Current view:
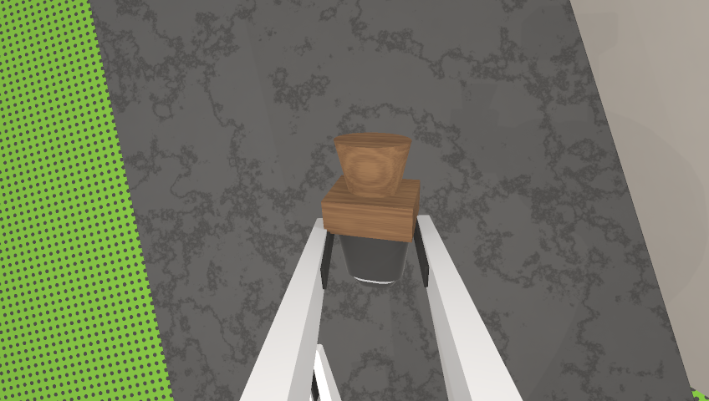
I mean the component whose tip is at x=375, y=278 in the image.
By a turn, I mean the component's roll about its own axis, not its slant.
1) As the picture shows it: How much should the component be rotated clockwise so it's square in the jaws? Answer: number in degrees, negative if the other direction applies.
-14
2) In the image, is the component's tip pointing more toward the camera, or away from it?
away
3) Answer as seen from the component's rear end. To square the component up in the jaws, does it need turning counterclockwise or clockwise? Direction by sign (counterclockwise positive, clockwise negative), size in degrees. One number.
+14
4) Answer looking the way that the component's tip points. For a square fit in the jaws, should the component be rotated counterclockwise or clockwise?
counterclockwise
